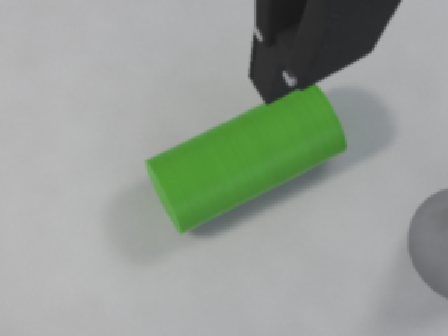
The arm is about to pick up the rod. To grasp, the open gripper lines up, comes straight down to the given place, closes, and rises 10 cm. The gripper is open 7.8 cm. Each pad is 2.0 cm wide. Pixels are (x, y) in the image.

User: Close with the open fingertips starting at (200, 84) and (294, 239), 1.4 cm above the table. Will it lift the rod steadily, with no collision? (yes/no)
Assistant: yes
